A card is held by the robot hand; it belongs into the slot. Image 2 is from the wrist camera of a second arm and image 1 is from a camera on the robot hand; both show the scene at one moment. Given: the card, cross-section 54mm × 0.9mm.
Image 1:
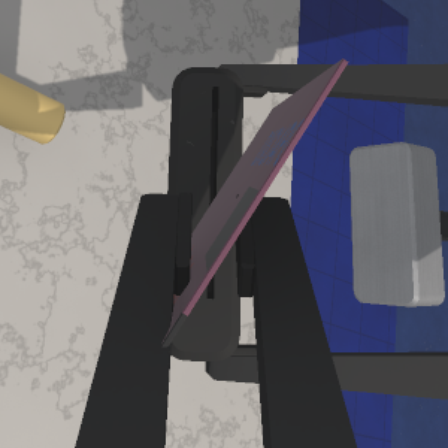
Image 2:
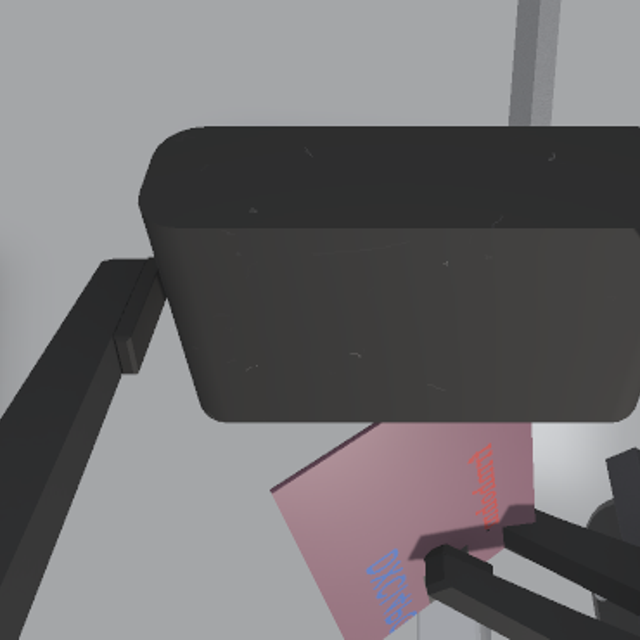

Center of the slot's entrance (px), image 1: [213, 188]
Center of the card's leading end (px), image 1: [217, 197]
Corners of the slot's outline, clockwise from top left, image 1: [212, 88], [218, 88], [213, 296], [206, 296]
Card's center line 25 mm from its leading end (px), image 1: [221, 202]
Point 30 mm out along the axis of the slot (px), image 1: [216, 175]
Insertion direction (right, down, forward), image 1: [-0.02, 0.28, 0.96]
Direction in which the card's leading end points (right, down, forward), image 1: [-0.02, 0.15, 0.99]
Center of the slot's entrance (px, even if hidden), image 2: [392, 388]
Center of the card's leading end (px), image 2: [407, 403]
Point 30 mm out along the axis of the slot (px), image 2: [393, 469]
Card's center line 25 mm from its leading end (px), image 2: [422, 470]
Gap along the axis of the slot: 3.0 mm
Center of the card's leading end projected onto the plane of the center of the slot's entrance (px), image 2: [407, 394]
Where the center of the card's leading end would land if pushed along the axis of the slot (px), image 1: [217, 198]
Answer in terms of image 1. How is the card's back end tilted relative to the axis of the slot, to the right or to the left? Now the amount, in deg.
0°
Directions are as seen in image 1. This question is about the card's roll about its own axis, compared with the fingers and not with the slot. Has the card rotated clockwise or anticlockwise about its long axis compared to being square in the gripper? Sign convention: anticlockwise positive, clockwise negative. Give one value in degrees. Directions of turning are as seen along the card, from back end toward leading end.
-32
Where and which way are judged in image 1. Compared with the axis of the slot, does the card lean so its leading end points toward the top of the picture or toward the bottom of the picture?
Up
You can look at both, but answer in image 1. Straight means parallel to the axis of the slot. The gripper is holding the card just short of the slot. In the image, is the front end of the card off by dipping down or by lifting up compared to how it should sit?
up
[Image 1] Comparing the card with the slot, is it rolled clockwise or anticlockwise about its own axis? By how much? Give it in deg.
32° clockwise
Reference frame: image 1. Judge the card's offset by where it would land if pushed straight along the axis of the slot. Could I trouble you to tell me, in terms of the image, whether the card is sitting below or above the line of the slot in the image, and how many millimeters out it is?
Below, 2.6 mm
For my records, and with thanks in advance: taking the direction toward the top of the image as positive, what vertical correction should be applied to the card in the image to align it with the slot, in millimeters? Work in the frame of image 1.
+2.6 mm
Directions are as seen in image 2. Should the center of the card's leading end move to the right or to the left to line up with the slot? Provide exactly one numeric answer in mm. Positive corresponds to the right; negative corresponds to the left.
-2.5
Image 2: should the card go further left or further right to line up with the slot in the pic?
further left
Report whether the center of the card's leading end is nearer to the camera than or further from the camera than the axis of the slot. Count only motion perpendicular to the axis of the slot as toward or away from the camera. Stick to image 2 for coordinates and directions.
Nearer
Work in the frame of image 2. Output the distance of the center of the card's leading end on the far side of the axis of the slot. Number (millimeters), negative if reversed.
-1.1
